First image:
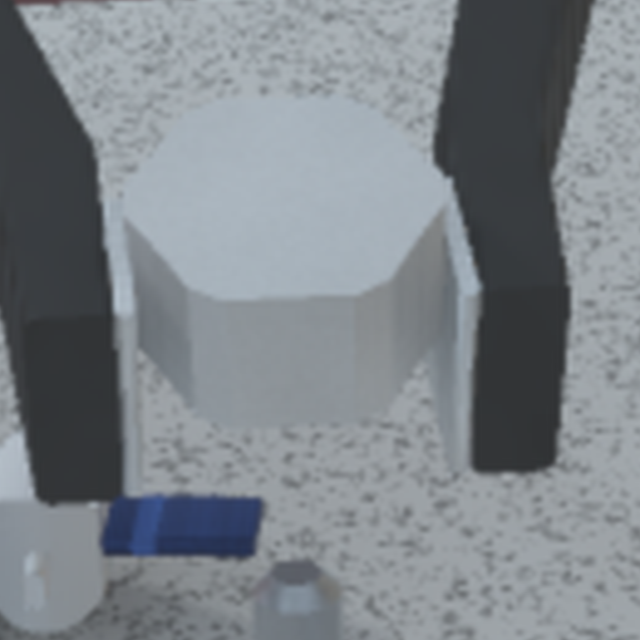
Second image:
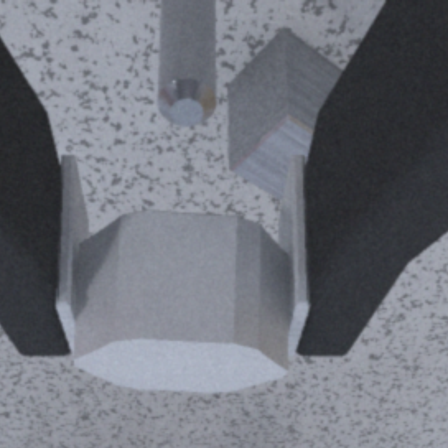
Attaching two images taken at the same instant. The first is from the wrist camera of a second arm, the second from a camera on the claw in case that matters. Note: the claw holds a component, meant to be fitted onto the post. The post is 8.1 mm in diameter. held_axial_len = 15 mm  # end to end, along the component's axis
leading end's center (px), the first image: (288,326)
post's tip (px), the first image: (296,572)
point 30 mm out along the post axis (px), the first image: (286,263)
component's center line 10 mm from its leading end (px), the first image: (285,238)
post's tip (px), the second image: (186,112)
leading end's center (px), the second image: (184,252)
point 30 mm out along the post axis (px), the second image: (184,292)
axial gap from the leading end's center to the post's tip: 24.1 mm
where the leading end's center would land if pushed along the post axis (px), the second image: (186,111)
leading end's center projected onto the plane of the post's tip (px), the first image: (296,571)
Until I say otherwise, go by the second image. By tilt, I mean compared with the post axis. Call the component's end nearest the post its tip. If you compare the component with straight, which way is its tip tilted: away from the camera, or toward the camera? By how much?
Toward the camera, 18 degrees
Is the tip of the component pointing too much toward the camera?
Yes
